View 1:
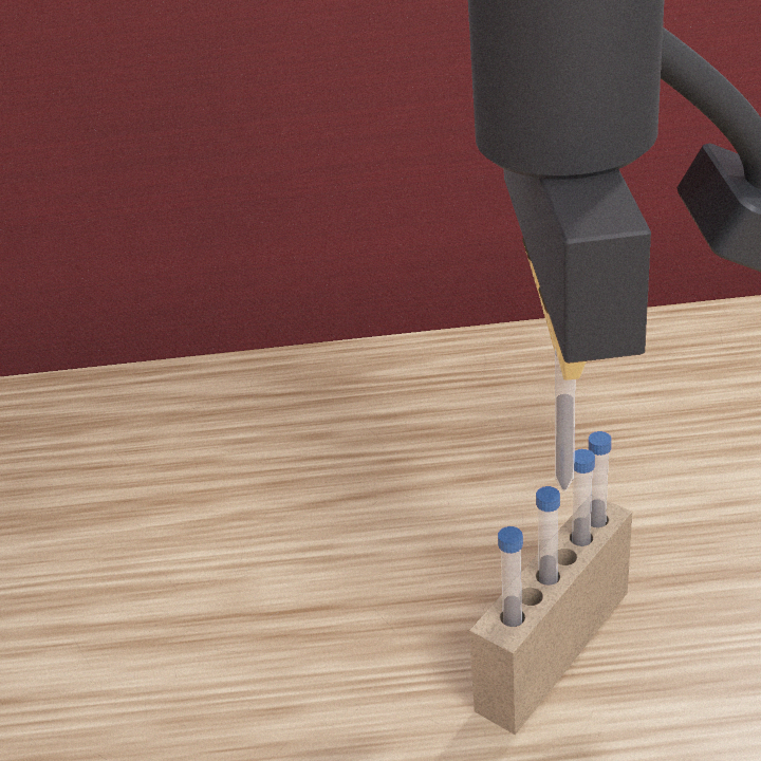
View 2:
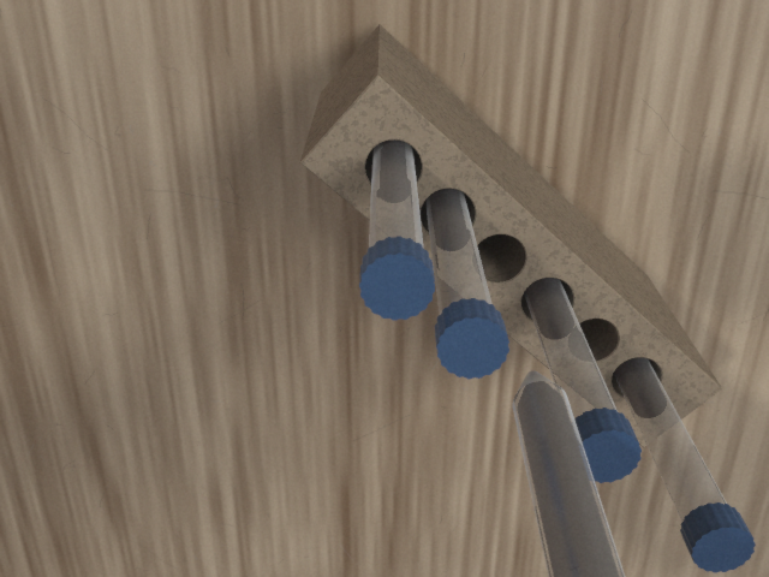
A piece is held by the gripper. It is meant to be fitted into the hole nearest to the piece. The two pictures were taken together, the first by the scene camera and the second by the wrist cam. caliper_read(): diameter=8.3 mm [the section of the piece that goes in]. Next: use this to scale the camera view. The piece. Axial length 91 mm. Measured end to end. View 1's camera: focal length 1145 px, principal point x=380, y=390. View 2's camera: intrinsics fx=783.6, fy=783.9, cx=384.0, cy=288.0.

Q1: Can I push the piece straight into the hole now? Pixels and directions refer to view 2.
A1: Yes. It's lined up and straight, so push it straight in.
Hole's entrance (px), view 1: x=564, y=556
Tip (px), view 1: x=564, y=489
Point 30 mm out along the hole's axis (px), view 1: x=565, y=509
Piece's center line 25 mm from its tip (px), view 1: x=564, y=446
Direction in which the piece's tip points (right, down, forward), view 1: [0.09, 0.80, 0.59]
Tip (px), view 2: x=532, y=376
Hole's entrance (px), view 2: x=499, y=259
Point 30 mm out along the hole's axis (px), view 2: x=521, y=334
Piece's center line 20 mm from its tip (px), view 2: x=554, y=458
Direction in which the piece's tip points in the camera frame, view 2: [0.02, -0.46, 0.89]
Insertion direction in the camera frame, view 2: [0.00, -0.46, 0.89]
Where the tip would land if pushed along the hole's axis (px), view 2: x=498, y=262
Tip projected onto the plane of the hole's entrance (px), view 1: x=563, y=556
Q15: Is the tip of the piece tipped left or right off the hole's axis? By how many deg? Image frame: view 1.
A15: 0.2° right
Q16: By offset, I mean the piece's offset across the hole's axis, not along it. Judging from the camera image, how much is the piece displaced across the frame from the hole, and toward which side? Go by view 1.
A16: 0.7 mm toward the left
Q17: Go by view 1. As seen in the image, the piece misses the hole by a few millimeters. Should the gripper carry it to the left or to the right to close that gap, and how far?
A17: To the right, 0.7 mm
